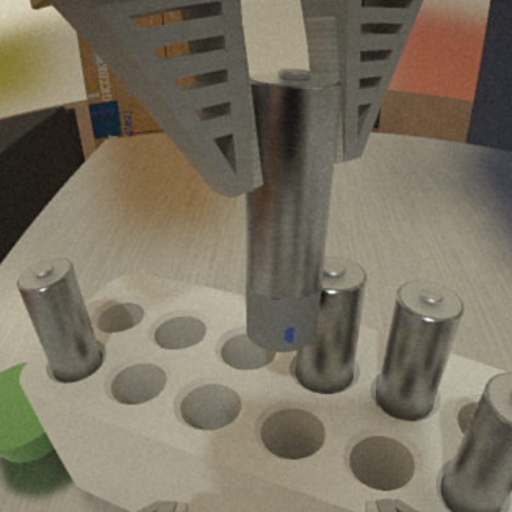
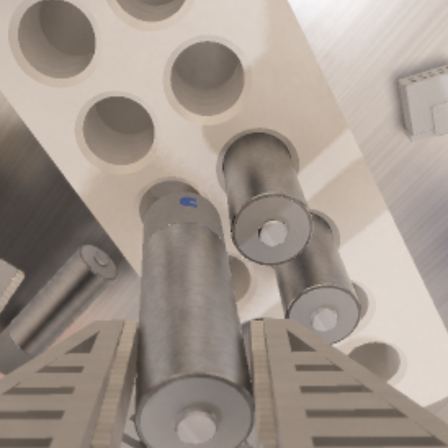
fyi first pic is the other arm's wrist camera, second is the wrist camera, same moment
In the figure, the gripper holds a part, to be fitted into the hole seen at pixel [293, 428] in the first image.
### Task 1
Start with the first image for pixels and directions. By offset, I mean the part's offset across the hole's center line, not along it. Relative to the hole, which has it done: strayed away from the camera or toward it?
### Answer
away

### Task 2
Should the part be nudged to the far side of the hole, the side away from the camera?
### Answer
No

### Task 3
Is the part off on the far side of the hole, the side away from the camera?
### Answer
Yes

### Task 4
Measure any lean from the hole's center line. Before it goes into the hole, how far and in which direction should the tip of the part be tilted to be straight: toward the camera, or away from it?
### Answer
2° away from the camera

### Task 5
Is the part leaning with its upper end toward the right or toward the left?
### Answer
Its upper end is leaning toward the right.

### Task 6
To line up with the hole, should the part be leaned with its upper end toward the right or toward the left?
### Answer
Its upper end should be leaned toward the left.

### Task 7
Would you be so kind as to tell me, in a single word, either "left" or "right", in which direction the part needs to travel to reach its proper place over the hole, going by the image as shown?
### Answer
right

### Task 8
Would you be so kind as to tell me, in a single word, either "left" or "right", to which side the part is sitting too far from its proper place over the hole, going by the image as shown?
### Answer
left
